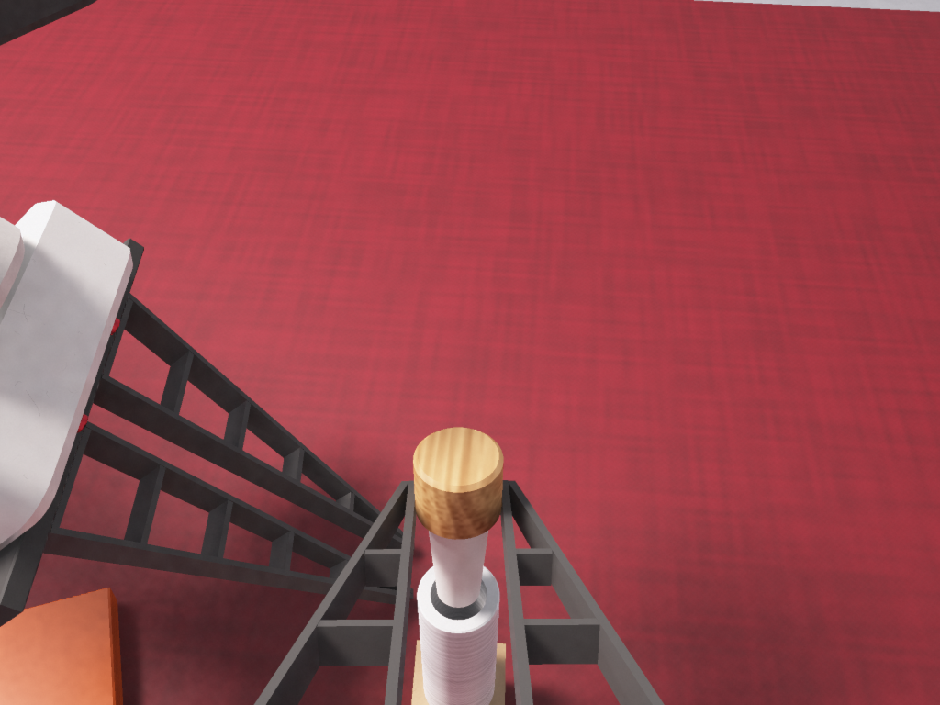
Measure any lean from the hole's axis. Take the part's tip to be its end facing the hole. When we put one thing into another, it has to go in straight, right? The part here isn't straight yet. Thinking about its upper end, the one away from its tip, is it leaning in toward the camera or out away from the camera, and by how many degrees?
Out away from the camera, 7 degrees.
